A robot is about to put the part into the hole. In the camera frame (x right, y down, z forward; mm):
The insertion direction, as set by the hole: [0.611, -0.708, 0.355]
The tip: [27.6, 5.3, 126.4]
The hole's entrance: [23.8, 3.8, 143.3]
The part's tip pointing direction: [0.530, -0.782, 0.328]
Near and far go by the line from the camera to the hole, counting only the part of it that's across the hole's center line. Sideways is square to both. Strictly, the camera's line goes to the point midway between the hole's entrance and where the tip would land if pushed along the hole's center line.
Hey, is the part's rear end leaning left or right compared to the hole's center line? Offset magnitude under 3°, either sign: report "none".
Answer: right
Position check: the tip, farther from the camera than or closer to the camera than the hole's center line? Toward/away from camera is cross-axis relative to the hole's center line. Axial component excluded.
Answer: closer
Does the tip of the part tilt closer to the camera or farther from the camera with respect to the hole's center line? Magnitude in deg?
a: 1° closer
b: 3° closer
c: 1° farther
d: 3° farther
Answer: b
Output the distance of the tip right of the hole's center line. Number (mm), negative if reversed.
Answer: 6.8
